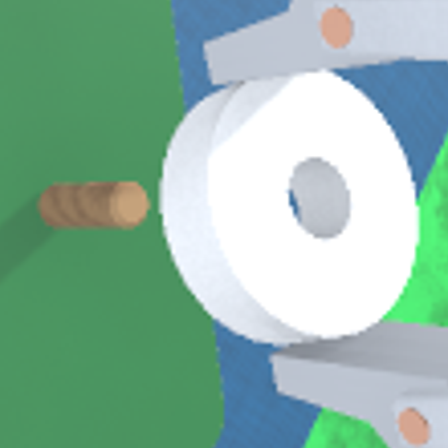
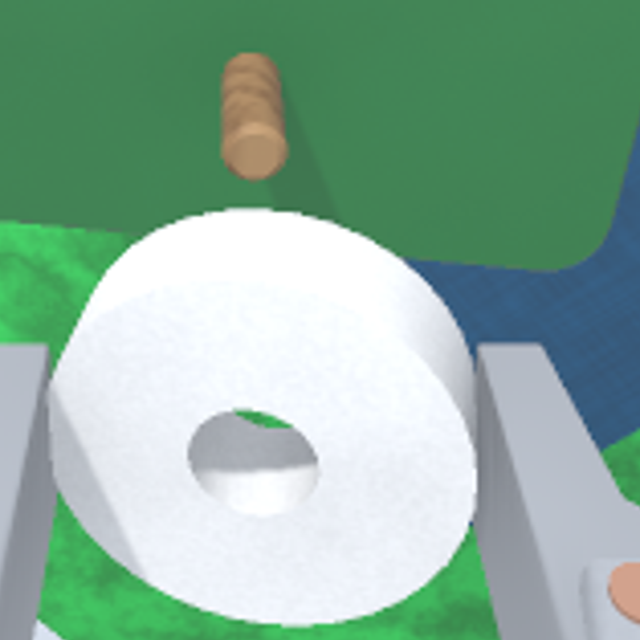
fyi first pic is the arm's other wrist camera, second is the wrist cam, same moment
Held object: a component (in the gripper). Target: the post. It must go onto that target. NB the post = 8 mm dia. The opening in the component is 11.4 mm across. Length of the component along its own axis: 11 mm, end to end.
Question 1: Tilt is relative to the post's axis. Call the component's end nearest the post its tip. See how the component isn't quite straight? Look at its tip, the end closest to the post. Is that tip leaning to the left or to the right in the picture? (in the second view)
Right

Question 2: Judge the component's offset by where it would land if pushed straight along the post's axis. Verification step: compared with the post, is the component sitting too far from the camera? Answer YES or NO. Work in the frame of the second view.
YES

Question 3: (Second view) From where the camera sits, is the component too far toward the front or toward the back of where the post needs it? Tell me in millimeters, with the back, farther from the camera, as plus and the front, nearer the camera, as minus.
+3.7 mm
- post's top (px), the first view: (132, 204)
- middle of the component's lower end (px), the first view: (269, 213)
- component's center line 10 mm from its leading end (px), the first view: (316, 199)
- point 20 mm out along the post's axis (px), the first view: (210, 202)
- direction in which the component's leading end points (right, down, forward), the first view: [-0.62, 0.19, 0.76]
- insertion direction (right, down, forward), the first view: [-0.68, 0.01, 0.74]
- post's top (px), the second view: (254, 156)
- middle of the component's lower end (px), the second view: (272, 380)
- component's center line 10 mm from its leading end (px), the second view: (254, 457)
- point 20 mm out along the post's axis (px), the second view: (259, 247)
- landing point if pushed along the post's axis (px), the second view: (260, 182)
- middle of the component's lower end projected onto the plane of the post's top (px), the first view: (116, 214)
